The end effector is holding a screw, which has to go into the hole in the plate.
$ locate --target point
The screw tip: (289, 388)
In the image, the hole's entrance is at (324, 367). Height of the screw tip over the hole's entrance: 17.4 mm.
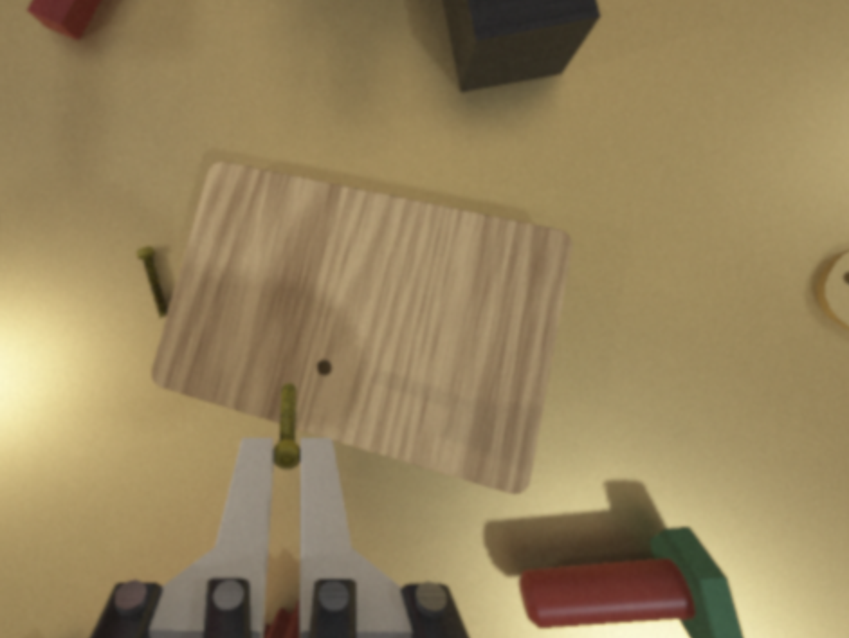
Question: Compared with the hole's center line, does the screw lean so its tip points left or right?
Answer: Left

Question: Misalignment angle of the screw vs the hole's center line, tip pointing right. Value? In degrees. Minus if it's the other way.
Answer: -8

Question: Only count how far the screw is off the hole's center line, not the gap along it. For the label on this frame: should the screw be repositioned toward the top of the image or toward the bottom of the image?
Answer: Top

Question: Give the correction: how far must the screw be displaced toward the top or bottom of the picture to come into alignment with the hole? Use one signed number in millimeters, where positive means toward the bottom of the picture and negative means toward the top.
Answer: -4 mm

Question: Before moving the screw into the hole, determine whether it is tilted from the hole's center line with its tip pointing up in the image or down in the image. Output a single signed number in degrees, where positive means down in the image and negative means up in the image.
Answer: -31

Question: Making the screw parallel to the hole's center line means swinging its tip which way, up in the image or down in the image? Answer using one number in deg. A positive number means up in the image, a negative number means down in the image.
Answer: -31

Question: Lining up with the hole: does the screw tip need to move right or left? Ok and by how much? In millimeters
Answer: 7 mm right

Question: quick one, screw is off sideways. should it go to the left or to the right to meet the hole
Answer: to the right

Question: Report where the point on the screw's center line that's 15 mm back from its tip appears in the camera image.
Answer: (287, 428)

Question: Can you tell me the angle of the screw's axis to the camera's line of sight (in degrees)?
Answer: 37

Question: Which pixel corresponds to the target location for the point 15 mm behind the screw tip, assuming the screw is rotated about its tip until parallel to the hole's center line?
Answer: (277, 395)
